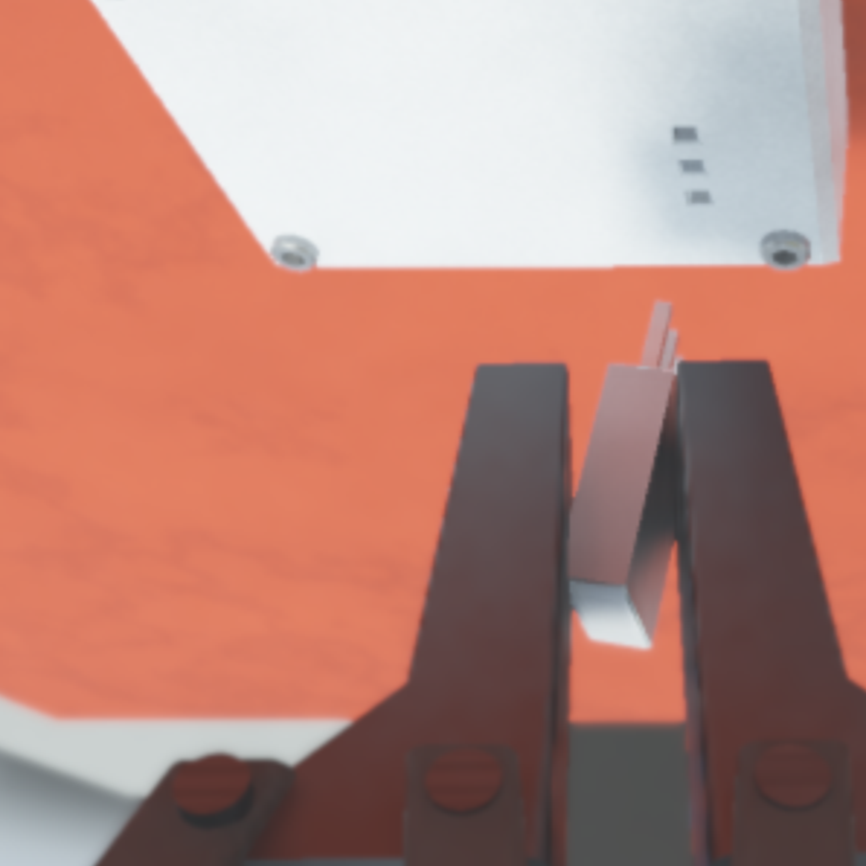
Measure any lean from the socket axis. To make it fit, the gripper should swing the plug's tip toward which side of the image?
Left
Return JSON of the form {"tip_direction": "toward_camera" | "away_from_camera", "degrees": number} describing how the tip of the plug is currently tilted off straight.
{"tip_direction": "toward_camera", "degrees": 1.9}
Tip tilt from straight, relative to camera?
1.9° toward the camera.
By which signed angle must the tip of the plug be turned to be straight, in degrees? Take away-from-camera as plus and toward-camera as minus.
+1.9°
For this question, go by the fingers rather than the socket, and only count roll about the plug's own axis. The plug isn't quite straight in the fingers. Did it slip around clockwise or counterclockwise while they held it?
It slipped around counterclockwise, 8.8 degrees.
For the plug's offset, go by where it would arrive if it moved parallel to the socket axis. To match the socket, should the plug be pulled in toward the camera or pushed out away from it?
Pulled in
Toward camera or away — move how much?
1 mm toward the camera.
